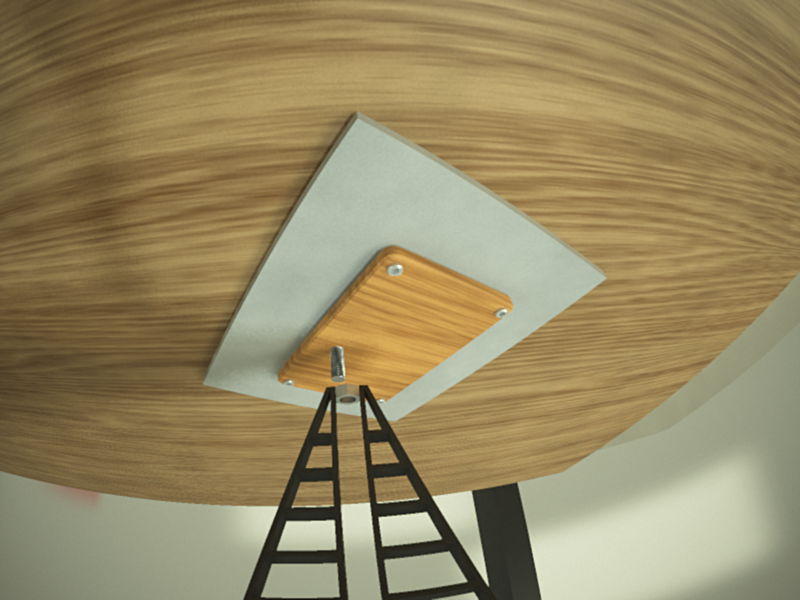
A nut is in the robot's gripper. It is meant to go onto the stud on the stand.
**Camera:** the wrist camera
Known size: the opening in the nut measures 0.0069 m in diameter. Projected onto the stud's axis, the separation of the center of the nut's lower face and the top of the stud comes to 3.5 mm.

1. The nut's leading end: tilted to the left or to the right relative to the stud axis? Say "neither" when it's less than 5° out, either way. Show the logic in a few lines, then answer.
Leading end at (347, 388)
10 mm back along its center line: (348, 410)
If it were straight, that would be at (348, 410)
The difference has a component of 0.0 px to the left
At about 2.47 px/mm, that's 0.0 / 2.47 = 0.0 mm
Its rear end leans asin(0.0 / 10) = 0° that way
So: neither

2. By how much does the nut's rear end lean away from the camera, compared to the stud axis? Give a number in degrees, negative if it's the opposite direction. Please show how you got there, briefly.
If it were straight, the nut would be seen about 64° from end-on
It's seen about 64° from end-on
Its rear end leans 64 - 64 = 0°
So: 0

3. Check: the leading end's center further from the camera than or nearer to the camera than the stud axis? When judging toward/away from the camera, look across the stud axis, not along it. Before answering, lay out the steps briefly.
Leading end at (347, 388), stud at (338, 379)
Gap along the axis ≈ 3.5 mm
Pushed straight on, it lands at (346, 381)
Its miss has a component of 2.0 px further from the camera
Scale that way ≈ 1.08 px/mm
Offset = 2.0 / 1.08 = 1.9 mm
So: further

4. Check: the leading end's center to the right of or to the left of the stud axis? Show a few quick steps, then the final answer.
Leading end at (347, 388), stud at (338, 379)
Gap along the axis ≈ 3.5 mm
Pushed straight on, it lands at (346, 381)
Its miss has a component of 8.4 px to the right
Scale that way ≈ 2.39 px/mm
Offset = 8.4 / 2.39 = 3.5 mm
So: right
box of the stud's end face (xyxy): [331, 376, 345, 382]
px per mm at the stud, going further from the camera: 1.1
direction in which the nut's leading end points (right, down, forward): [-0.12, -0.78, 0.62]
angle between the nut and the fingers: 17°
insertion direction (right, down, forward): [-0.12, -0.78, 0.61]
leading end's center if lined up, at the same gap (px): (338, 387)
